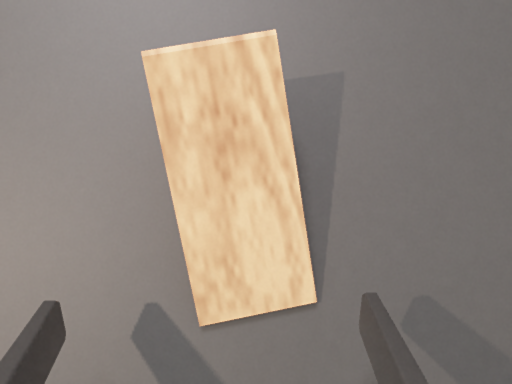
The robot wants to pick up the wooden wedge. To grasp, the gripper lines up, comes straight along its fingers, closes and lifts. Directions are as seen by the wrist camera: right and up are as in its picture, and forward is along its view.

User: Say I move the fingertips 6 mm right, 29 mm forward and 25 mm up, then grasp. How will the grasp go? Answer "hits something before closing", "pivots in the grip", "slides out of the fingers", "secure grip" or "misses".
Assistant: secure grip

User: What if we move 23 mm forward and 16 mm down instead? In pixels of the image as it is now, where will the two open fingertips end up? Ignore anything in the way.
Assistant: [89, 345] and [346, 338]

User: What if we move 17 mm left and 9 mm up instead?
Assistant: [11, 288] and [309, 281]

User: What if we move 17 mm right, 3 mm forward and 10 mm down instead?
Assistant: [117, 346] and [408, 338]
